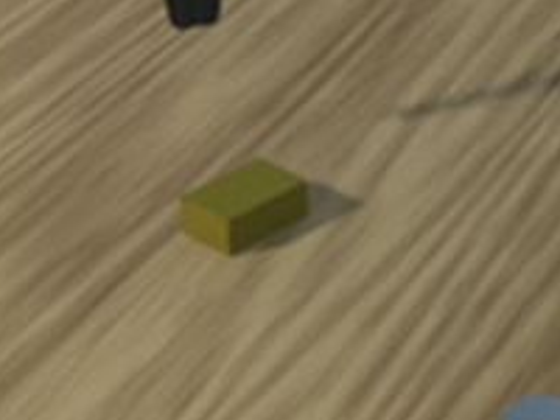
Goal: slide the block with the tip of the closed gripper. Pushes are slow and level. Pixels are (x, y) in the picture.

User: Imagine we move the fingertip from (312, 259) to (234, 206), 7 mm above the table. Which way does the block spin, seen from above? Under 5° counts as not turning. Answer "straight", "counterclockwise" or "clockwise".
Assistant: clockwise
